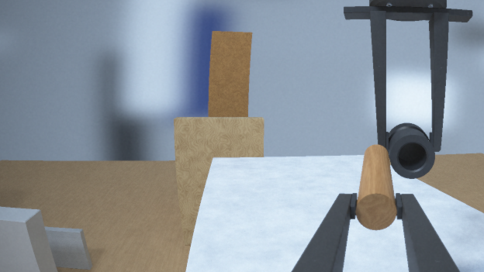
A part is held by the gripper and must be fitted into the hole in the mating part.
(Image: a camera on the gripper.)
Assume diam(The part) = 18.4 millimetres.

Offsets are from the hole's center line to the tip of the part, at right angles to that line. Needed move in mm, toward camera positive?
-6.7 mm
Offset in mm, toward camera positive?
6.7 mm
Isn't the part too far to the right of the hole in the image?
No
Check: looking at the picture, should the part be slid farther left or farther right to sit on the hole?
Farther right
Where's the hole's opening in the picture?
(412, 157)
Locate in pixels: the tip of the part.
(376, 156)
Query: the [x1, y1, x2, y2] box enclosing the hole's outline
[398, 143, 426, 170]
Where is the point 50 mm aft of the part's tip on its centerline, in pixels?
(376, 177)
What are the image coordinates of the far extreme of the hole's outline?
(415, 170)
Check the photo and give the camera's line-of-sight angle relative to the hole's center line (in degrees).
16 deg
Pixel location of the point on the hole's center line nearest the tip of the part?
(412, 157)
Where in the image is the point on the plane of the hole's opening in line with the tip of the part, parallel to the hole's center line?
(376, 156)
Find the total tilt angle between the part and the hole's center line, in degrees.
0 deg
